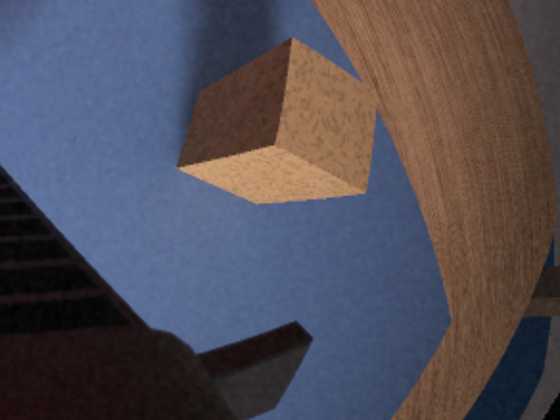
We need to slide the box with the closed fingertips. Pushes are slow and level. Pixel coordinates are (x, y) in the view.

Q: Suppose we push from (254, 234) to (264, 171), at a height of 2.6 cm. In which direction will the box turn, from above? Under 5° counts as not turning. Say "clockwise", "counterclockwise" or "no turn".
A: counterclockwise

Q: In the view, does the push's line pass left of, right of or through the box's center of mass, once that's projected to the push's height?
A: Right of it

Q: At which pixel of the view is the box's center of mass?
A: (274, 135)

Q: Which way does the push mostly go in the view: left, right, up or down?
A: up
